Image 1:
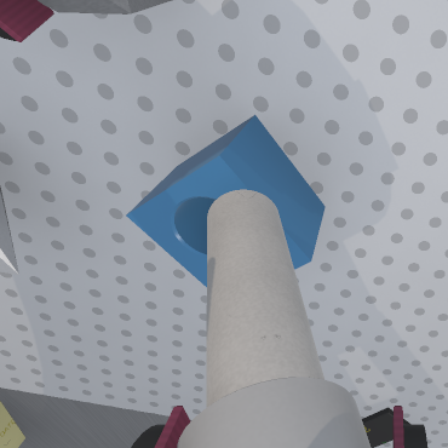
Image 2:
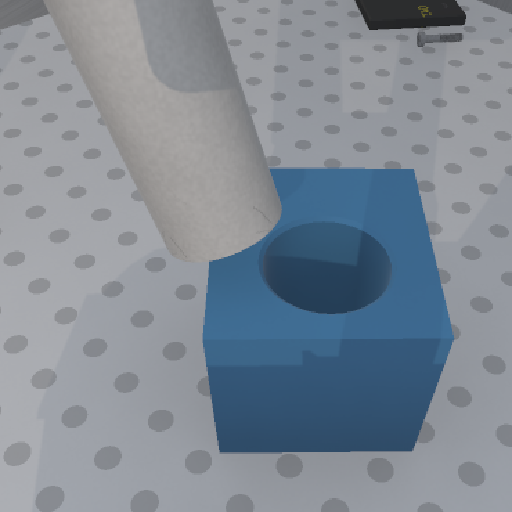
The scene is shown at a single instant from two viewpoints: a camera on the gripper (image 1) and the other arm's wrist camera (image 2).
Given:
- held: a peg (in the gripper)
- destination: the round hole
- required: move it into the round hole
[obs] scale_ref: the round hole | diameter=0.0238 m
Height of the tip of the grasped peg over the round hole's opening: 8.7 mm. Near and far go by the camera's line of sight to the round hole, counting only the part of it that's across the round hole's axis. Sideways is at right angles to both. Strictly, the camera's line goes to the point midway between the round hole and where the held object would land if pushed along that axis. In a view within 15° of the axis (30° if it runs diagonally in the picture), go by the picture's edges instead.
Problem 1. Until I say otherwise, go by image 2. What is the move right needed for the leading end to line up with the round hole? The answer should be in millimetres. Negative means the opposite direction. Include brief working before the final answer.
Leading end at [223, 224], round hole at [327, 261]
Gap along the axis ≈ 8.7 mm
Pushed straight in, it lands at [226, 261]
Its miss has a component of 100.8 px left
Scale that way ≈ 5.48 px/mm
Offset = 100.8 / 5.48 = 18.4 mm
Answer: +18.4
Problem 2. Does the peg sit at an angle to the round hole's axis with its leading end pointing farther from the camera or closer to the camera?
closer
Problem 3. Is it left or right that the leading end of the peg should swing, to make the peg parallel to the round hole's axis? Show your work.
Leading end at [223, 224]
30 mm back along its center line: [149, 46]
If it were straight, that would be at [209, 52]
The difference has a component of 65.0 px left
At about 7.34 px/mm, that's 65.0 / 7.34 = 8.9 mm
Its back end leans asin(8.9 / 30) = 17° that way, so its leading end points right
Answer: left
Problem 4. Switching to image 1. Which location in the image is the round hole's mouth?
[210, 229]
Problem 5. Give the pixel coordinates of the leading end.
[244, 220]
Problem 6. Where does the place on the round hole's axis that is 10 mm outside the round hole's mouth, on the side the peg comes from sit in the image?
[198, 247]
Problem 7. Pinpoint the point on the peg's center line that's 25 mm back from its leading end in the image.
[251, 268]
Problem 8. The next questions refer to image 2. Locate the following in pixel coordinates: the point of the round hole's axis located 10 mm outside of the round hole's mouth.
[331, 219]
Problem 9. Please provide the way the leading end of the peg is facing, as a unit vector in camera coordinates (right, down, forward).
[0.28, 0.72, 0.63]
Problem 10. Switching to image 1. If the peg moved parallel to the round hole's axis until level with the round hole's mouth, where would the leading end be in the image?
[252, 206]
